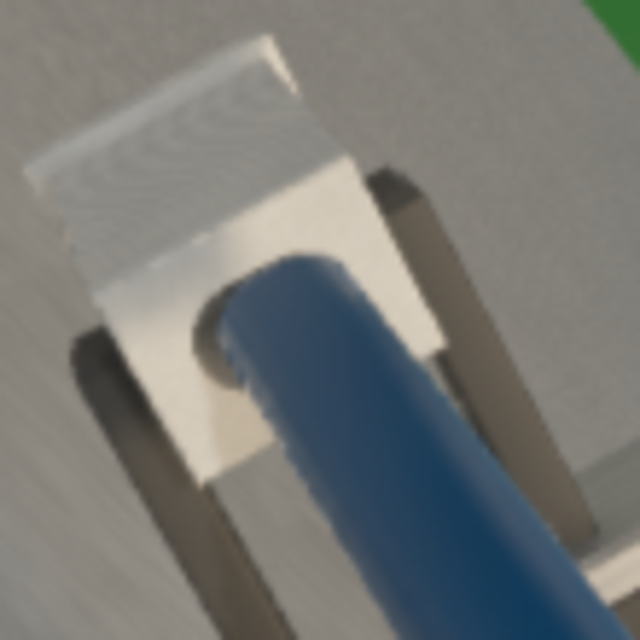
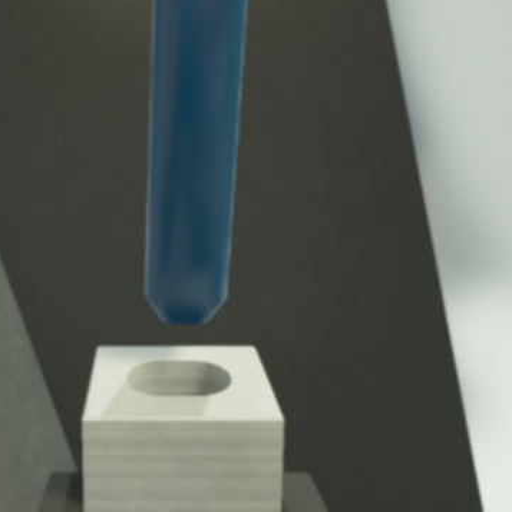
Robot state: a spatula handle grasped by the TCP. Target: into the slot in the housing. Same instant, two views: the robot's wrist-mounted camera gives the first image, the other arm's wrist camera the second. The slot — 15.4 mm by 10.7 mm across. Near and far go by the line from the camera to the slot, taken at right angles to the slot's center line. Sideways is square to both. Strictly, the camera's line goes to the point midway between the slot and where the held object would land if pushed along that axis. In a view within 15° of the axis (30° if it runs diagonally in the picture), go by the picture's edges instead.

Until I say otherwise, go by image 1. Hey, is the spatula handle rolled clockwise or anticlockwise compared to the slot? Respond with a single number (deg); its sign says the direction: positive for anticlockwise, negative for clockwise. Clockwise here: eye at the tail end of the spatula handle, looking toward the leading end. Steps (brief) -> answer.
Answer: Across its leading end, its midline runs from [236, 315] to [309, 266]
Matched to the slot, that would run from [234, 313] to [310, 269]
So it's rolled about 4° anticlockwise
So: 4

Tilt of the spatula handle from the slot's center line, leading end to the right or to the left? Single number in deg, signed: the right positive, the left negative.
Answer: -2

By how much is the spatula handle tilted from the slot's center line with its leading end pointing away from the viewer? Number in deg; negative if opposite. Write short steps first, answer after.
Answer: If it were straight, the spatula handle would be seen about 24° from end-on
It's seen about 31° from end-on
Its tail end leans 31 - 24 = 7° away from the viewer, so its leading end points toward the viewer
So: -7

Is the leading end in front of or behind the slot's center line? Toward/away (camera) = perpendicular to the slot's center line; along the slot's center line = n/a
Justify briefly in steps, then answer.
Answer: Image 1: leading end at [272, 291], slot at [273, 322]
Image 2: leading end at [184, 316], slot at [179, 377]
Let g be the gap along the axis, d the offset away from image 1's camera, and s the offset to the right in image 1
s ≈ 1.4 mm
In image 1 it looks -2.4 mm out along the axis: 0.41 g + 0.91 d - 0.01 s = -2.4
In image 2 it looks 8.8 mm out along the axis: 0.89 g - 0.46 d + 0.04 s = 8.8
Solving: g = 6.9 mm, d = -5.7 mm
So: in front
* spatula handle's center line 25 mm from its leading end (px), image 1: [368, 430]
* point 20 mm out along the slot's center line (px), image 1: [325, 410]
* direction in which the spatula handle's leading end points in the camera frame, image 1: [-0.32, -0.33, 0.89]
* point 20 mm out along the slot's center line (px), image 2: [179, 244]
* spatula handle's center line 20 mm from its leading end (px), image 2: [190, 193]
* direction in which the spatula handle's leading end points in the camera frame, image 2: [-0.03, 0.97, 0.25]
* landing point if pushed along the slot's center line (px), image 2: [184, 359]
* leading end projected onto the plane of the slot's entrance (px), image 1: [256, 264]
